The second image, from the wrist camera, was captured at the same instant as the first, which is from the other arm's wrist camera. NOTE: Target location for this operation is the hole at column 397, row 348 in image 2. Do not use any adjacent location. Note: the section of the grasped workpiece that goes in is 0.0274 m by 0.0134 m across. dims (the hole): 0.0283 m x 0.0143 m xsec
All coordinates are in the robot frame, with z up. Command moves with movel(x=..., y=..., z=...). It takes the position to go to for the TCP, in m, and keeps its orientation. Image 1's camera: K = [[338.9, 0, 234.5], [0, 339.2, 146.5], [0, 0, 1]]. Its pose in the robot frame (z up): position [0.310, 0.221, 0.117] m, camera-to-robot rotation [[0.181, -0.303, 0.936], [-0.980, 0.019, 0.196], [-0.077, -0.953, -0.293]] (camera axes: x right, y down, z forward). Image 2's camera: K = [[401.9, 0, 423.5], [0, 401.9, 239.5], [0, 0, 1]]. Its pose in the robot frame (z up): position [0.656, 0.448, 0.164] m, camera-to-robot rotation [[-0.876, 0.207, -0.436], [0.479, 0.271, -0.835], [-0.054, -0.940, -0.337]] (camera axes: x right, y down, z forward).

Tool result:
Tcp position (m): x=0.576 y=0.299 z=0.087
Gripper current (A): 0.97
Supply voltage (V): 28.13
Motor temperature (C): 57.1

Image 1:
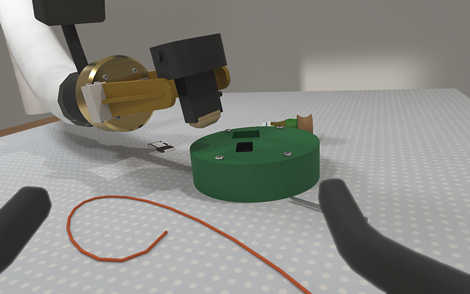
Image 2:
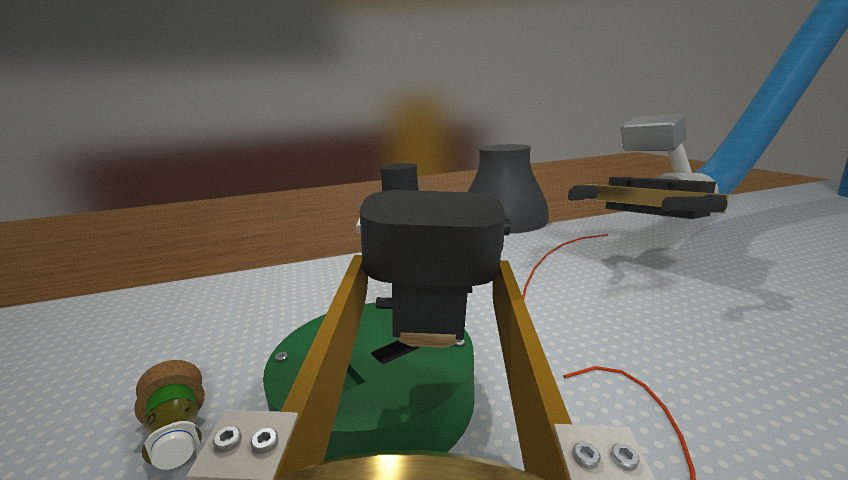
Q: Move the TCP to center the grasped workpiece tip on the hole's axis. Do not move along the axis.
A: movel(x=0.580, y=0.268, z=0.087)
